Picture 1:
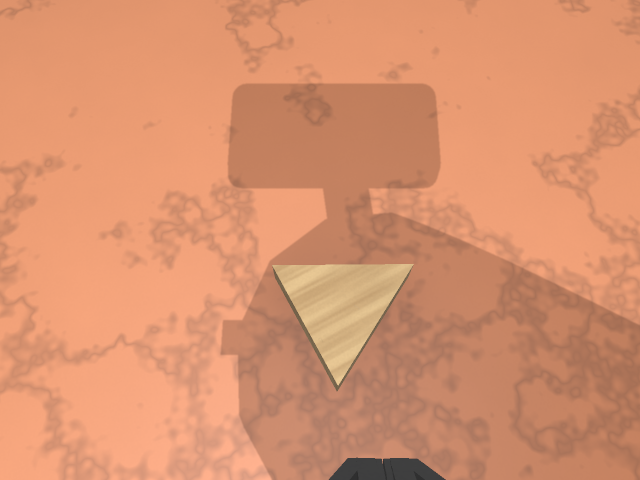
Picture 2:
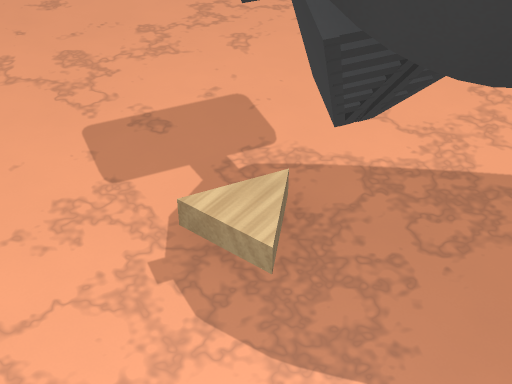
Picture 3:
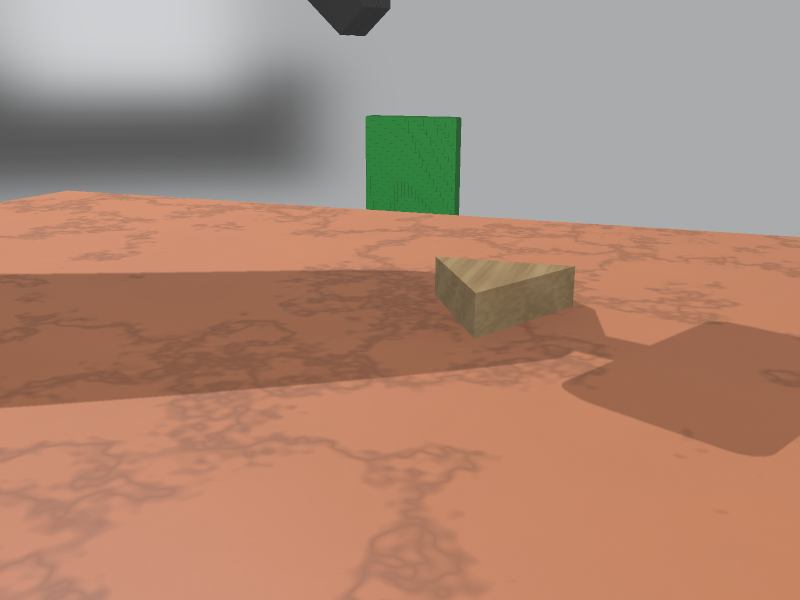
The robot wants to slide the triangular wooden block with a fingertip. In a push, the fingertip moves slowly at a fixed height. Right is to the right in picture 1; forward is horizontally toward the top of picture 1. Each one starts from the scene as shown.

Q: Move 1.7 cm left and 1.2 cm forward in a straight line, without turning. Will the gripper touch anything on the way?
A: No.

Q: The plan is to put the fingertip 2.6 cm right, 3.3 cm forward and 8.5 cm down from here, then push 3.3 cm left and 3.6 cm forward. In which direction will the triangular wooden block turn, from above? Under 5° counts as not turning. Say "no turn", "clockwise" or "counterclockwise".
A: counterclockwise

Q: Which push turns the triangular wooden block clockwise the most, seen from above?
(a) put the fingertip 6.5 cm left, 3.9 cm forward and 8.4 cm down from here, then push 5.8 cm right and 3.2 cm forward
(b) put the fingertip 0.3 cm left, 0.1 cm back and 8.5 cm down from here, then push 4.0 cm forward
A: (a)

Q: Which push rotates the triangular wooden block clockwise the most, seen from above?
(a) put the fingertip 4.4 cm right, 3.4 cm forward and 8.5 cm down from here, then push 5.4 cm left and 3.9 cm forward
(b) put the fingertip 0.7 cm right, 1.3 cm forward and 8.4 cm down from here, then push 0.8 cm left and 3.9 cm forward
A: (b)
